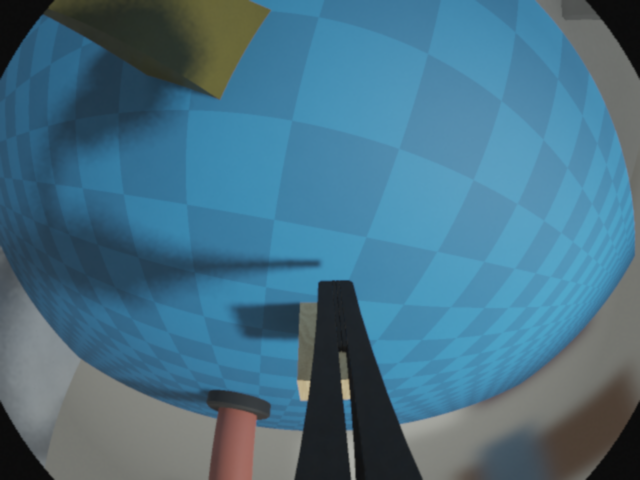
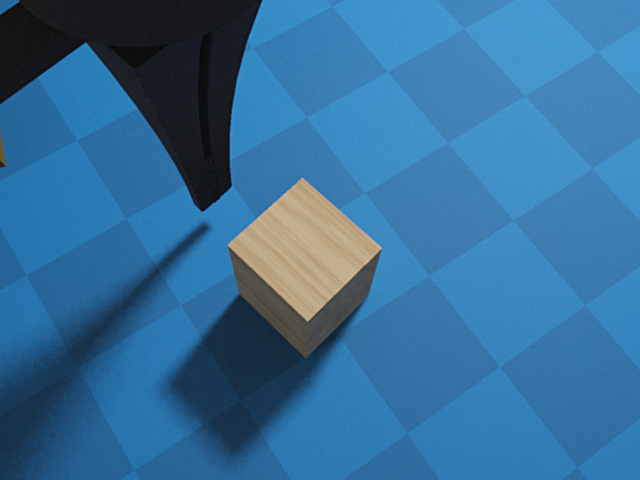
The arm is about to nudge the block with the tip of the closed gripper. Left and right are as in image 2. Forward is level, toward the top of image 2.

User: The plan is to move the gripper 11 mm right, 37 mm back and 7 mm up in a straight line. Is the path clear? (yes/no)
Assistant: no
